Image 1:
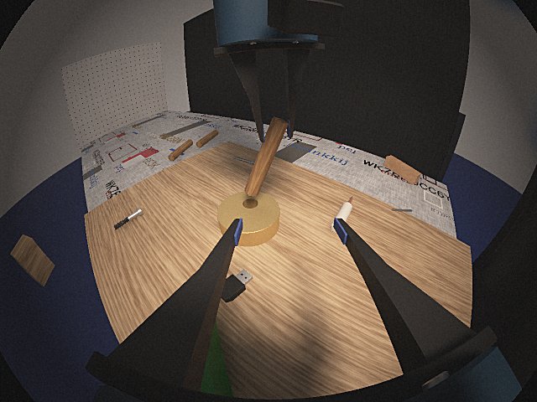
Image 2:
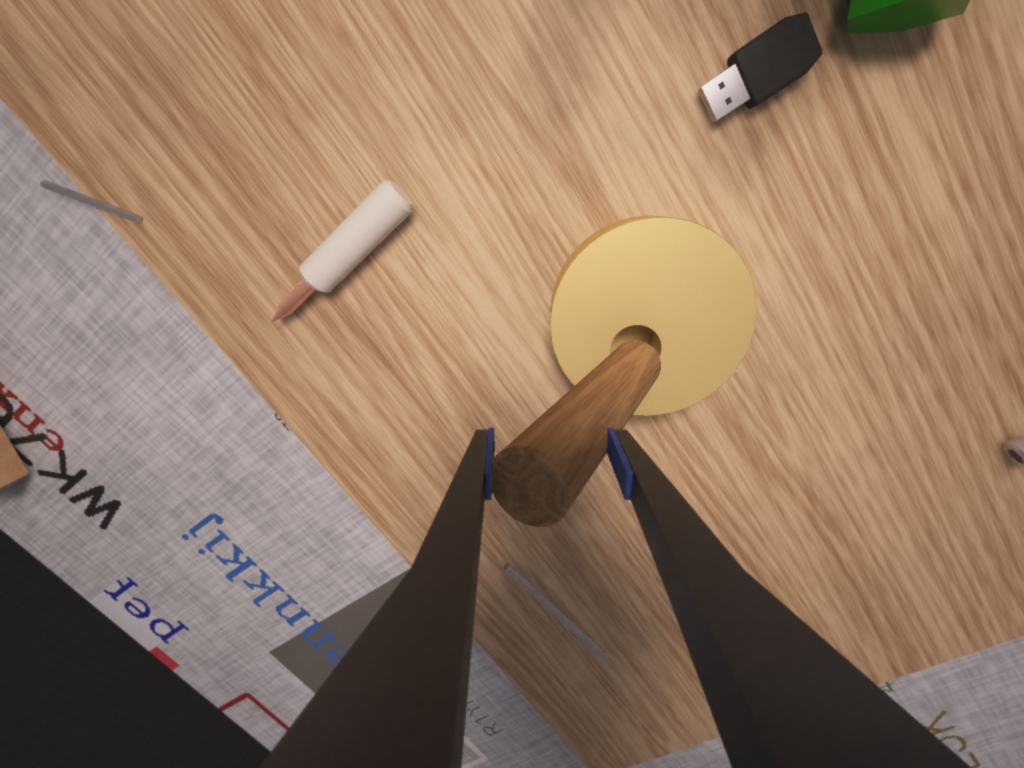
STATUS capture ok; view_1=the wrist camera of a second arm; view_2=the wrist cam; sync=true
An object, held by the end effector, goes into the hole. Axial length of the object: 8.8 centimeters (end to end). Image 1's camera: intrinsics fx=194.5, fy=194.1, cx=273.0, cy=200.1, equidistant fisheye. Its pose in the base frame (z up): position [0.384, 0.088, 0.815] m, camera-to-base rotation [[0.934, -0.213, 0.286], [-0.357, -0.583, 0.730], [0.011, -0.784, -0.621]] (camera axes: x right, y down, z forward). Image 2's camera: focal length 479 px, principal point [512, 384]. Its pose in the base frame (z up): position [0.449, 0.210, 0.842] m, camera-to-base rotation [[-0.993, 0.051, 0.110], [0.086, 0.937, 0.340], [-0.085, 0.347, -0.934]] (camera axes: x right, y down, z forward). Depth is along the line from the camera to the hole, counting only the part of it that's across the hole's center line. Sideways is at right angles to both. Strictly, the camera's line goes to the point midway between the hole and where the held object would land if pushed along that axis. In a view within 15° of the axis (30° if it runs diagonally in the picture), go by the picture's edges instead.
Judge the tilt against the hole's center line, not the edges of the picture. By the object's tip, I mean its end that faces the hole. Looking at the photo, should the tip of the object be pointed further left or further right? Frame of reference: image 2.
It should be pointed further left.
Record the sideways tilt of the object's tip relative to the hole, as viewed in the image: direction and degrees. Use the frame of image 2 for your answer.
Right, 18°
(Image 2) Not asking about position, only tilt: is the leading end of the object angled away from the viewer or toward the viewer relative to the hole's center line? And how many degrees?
Away, 12°
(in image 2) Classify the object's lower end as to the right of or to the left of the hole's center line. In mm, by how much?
Left, 2.1 mm
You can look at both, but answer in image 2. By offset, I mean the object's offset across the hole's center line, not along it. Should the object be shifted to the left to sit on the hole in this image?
No
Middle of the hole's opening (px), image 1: [250, 203]
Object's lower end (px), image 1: [251, 192]
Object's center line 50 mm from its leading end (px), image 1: [266, 153]
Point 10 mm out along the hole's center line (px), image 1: [249, 196]
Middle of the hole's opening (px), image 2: [635, 349]
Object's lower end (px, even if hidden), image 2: [636, 363]
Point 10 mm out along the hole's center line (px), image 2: [640, 357]
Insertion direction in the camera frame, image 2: [0.09, -0.35, 0.93]
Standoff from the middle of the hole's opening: 14.7 mm
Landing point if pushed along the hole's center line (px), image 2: [630, 351]
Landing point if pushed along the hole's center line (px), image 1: [251, 202]
